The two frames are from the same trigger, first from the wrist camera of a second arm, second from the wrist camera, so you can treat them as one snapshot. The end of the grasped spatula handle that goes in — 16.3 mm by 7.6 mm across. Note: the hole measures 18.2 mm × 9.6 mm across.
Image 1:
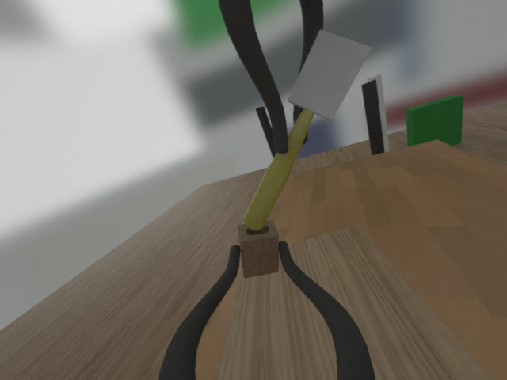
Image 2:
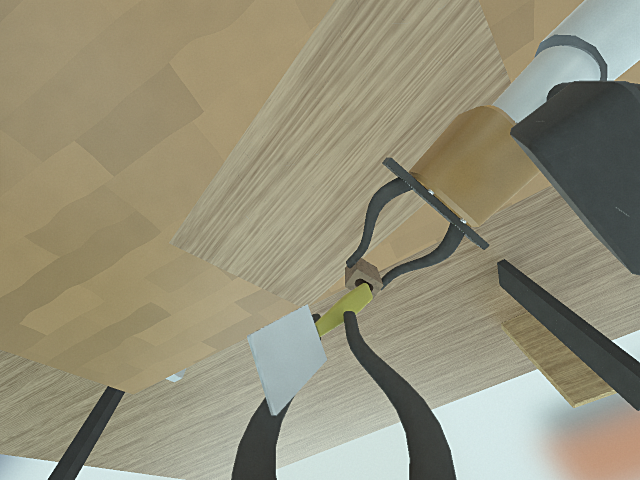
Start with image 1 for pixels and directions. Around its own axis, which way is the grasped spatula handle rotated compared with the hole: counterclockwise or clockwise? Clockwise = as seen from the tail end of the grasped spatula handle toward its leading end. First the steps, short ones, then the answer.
Across its leading end, its midline runs from (245, 223) to (256, 230)
Matched to the hole, that would run from (245, 225) to (256, 228)
So it's rolled about 31° clockwise
So: clockwise
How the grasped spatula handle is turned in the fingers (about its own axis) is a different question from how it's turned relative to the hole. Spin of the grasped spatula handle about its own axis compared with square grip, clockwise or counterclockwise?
counterclockwise
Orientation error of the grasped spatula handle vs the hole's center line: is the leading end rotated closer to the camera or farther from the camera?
closer
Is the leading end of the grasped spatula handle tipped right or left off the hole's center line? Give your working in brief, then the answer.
Leading end at (250, 227)
50 mm back along its center line: (280, 168)
If it were straight, that would be at (245, 164)
The difference has a component of 34.7 px right
At about 1.51 px/mm, that's 34.7 / 1.51 = 23.0 mm
Its tail end leans asin(23.0 / 50) = 27° that way, so its leading end points left
So: left
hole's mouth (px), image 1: (257, 230)
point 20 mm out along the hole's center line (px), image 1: (256, 208)
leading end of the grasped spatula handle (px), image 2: (368, 290)
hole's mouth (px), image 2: (364, 285)
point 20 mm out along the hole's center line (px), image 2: (366, 297)
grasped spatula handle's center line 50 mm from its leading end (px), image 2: (345, 308)
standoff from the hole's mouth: 2.9 mm
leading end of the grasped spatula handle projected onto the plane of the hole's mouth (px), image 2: (367, 289)
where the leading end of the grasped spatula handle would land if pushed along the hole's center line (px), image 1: (251, 230)
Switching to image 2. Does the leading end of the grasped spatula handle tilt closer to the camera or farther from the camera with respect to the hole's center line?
farther
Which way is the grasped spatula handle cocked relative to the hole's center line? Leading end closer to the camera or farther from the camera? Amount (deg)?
farther, 19 deg
